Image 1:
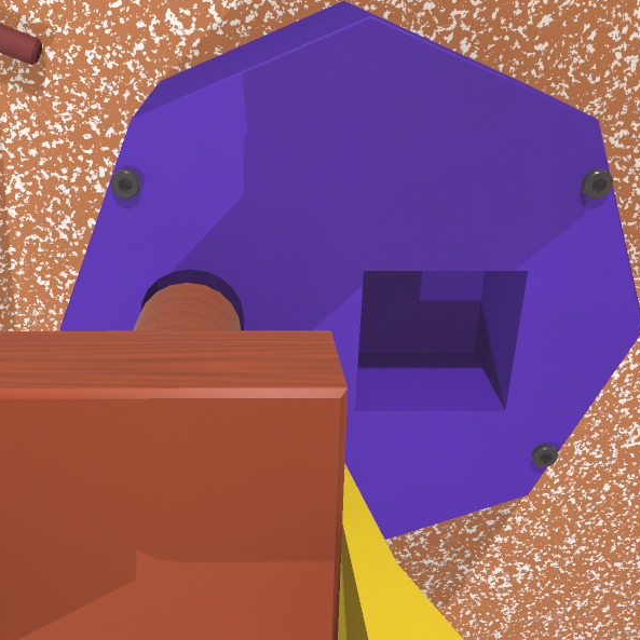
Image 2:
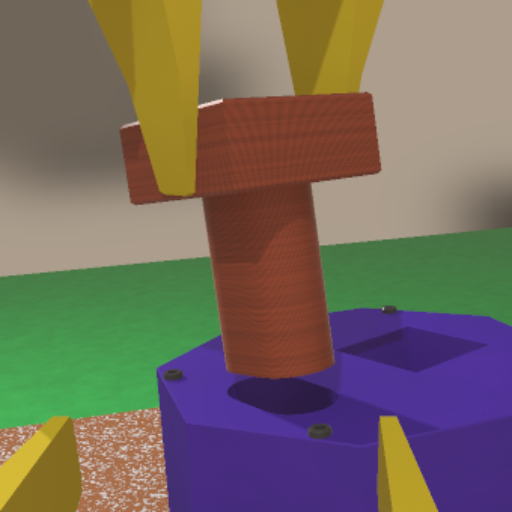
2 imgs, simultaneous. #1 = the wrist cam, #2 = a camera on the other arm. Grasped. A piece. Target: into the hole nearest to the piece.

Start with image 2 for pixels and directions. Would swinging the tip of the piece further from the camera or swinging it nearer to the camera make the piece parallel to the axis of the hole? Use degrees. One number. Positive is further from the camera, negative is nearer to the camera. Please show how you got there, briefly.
If it were straight, the piece would be seen about 72° from end-on
It's seen about 78° from end-on
Its rear end leans 78 - 72 = 6° further from the camera, so its tip points nearer to the camera
=> +6
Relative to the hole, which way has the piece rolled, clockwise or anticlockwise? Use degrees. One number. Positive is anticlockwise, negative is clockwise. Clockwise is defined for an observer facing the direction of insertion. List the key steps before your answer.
Across its tip, its midline runs from [248, 375] to [309, 356]
Matched to the hole, that would run from [248, 375] to [309, 356]
So it's rolled about 0°
=> 0
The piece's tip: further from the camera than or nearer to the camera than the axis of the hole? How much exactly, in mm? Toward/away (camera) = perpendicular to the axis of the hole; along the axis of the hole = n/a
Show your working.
Image 2: tip at [279, 365], hole at [281, 393]
Image 1: tip at [190, 361], hole at [193, 344]
Let g be the gap along the axis, d the offset away from image 2's camera, and s the offset to the right in image 2
s ≈ 0.0 mm
In image 2 it looks 8.7 mm out along the axis: 0.94 g + 0.34 d = 8.7
In image 1 it looks 4.4 mm out along the axis: 0.47 g - 0.78 d + 0.41 s = 4.4
Solving: g = 9.3 mm, d = -0.1 mm
=> Nearer, 0.1 mm
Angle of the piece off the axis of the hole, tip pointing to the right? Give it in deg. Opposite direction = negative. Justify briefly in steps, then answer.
Tip at [279, 365]
50 mm back along its center line: [257, 206]
If it were straight, that would be at [269, 207]
The difference has a component of 11.9 px to the left
At about 3.3 px/mm, that's 11.9 / 3.3 = 3.6 mm
Its rear end leans asin(3.6 / 50) = 4° that way, so its tip points to the right
=> +4
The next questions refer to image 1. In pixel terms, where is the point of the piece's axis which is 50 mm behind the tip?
[168, 465]
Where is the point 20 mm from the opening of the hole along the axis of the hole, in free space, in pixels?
[186, 384]
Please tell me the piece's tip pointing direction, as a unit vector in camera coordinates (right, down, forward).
[-0.01, -0.31, 0.95]
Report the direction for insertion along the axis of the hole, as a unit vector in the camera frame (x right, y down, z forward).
[0.00, -0.43, 0.90]
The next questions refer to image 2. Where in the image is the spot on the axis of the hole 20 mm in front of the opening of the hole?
[277, 332]
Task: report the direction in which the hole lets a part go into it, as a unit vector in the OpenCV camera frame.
[0.05, 0.98, 0.19]
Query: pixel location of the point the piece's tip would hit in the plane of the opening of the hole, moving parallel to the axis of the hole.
[281, 393]
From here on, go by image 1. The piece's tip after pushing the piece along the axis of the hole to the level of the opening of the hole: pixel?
[192, 344]
